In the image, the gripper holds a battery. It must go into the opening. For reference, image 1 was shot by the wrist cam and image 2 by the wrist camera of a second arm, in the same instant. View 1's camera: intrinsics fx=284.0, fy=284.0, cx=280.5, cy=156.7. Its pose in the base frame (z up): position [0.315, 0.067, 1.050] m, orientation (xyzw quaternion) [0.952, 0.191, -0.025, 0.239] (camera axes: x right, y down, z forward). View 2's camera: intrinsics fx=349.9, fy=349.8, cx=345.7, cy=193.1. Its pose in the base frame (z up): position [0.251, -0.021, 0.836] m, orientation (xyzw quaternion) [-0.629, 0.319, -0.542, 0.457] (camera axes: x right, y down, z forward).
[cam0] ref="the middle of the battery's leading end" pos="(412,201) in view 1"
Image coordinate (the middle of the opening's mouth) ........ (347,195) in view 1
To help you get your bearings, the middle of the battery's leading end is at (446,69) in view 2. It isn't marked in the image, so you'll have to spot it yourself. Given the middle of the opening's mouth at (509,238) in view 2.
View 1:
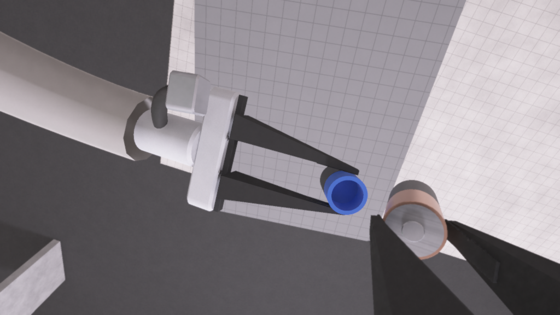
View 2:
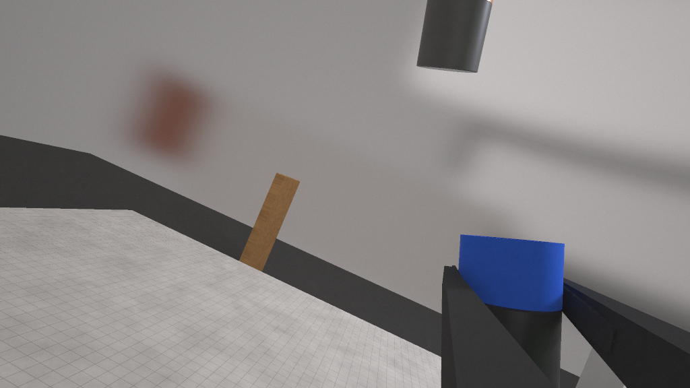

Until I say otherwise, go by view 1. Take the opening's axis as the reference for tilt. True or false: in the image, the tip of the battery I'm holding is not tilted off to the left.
True
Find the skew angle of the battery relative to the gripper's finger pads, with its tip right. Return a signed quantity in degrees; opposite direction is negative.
19.0
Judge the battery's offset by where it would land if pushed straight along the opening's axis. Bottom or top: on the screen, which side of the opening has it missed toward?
top
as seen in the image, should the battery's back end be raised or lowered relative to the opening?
it should be lowered.
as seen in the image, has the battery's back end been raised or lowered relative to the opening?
it's been raised.
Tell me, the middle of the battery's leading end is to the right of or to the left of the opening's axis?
right
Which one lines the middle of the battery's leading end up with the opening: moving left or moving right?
left
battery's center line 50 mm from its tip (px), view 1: (413,230)
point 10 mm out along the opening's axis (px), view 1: (350,199)
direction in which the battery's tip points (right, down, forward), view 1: [0.41, -0.11, 0.90]
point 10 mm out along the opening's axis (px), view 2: (510,211)
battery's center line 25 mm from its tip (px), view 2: (458,5)
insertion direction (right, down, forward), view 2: [-0.08, 0.99, -0.08]
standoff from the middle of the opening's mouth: 70.5 mm
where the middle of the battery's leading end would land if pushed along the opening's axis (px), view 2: (435,231)
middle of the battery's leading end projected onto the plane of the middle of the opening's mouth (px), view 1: (375,174)
